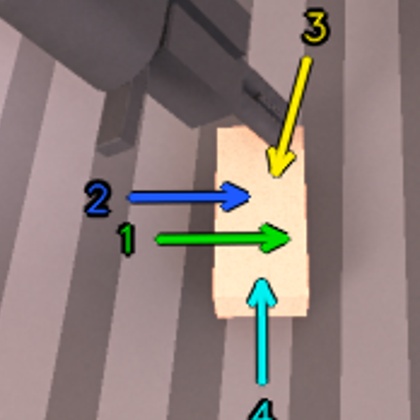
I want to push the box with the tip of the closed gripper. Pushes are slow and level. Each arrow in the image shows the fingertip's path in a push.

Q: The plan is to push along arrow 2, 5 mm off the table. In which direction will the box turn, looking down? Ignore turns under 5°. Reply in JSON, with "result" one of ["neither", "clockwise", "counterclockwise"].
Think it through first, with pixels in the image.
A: The push goes from (132, 197) to (244, 196).
In the image, it goes mostly right.
The center of mass is at (261, 219). Projected to the push's height, it's at (261, 225).
The push's line passes above the center of mass.
Pushing right, above the center of mass, turns it clockwise.
Answer: {"result": "clockwise"}
